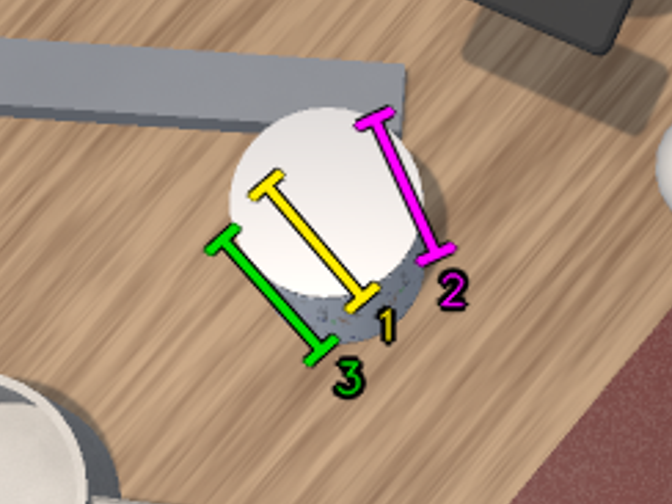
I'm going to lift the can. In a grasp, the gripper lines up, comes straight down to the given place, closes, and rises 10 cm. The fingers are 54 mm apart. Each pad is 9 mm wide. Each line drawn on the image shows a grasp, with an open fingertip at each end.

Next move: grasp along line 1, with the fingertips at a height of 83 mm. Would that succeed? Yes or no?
No
